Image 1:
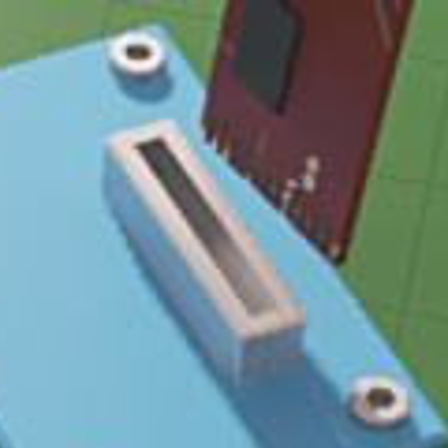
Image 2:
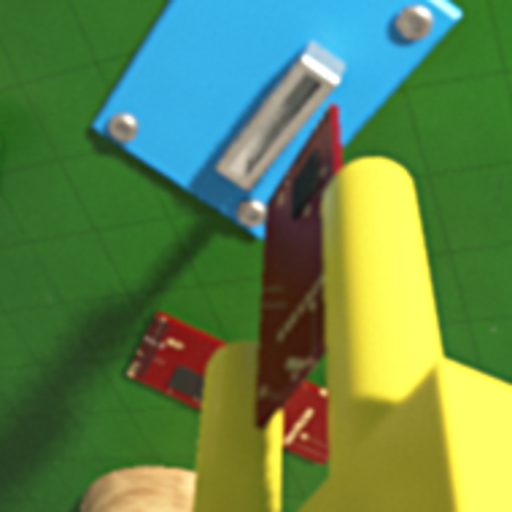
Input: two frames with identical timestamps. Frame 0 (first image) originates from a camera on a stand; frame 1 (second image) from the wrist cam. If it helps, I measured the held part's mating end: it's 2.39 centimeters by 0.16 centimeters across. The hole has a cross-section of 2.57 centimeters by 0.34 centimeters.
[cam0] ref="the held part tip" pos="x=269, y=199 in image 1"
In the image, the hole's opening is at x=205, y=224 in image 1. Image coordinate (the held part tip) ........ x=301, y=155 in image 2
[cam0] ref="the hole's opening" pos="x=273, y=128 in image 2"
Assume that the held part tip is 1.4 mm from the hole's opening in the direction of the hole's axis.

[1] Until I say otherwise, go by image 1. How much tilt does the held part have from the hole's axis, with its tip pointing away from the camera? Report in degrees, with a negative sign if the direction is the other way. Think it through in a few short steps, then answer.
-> If it were straight, the held part would be seen about 46° from end-on
It's seen about 57° from end-on
Its rear end leans 57 - 46 = 11° away from the camera, so its tip points toward the camera
Answer: -11

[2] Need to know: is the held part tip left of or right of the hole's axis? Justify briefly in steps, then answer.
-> Tip at x=269, y=199, hole at x=205, y=224
Gap along the axis ≈ 1.4 mm
Pushed straight in, it lands at x=267, y=210
Its miss has a component of 59.3 px right
Scale that way ≈ 10.13 px/mm
Offset = 59.3 / 10.13 = 5.9 mm
Answer: right

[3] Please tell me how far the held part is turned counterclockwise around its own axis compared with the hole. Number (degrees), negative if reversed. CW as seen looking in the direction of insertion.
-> 5

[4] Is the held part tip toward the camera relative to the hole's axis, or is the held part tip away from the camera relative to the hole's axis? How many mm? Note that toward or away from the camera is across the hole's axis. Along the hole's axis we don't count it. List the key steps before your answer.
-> Image 1: tip at x=269, y=199, hole at x=205, y=224
Image 2: tip at x=301, y=155, hole at x=273, y=128
Let g be the gap along the axis, d the offset away from image 1's camera, and s the offset to the right in image 1
s ≈ 5.9 mm
In image 1 it looks 3.2 mm out along the axis: 0.71 g + 0.7 d - 0.01 s = 3.2
In image 2 it looks 2.5 mm out along the axis: 0.54 g - 0.58 d + 0.61 s = 2.5
Solving: g = 1.4 mm, d = 3.2 mm
Answer: away, 3.2 mm

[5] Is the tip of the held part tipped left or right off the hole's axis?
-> left

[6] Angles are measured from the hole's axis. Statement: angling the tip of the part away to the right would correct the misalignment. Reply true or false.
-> true
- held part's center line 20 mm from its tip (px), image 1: x=311, y=23
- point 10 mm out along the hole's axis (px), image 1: x=216, y=149
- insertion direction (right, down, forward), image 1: [-0.05, 0.56, 0.82]
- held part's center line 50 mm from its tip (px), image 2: x=300, y=353
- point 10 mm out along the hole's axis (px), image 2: x=260, y=157
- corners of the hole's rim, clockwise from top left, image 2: x=306, y=72, x=322, y=83, x=244, y=179, x=229, y=168
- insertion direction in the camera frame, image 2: [0.20, -0.62, 0.76]
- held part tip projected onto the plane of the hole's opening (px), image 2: x=302, y=151
